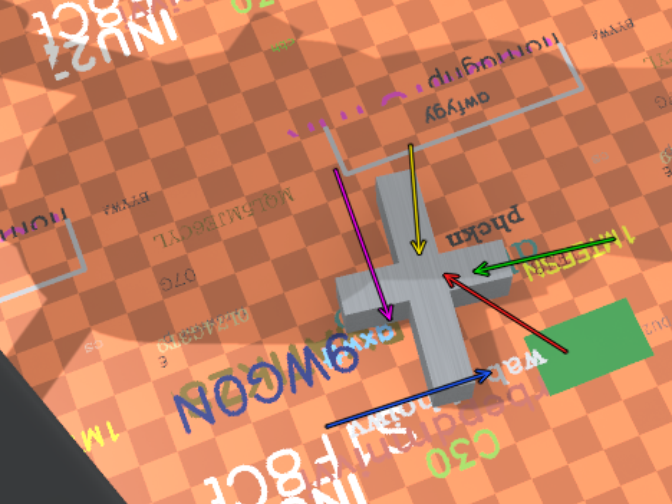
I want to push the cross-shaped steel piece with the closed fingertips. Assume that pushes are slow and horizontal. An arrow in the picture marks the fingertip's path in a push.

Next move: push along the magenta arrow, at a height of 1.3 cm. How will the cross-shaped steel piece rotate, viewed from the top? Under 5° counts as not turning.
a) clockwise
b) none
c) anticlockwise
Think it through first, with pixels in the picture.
The push goes from (335, 169) to (389, 318).
In the picture, it goes mostly down.
The center of mass is at (423, 286).
The push's line passes left of the center of mass.
Pushing down, left of the center of mass, turns it counterclockwise.
Answer: c
